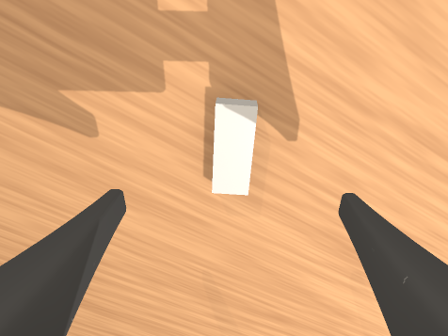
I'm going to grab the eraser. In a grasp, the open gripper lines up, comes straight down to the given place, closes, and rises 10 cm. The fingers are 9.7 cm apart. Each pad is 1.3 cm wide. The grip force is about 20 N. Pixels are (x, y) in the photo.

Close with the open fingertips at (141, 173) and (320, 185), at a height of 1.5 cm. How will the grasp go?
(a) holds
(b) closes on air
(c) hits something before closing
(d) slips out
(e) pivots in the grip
b
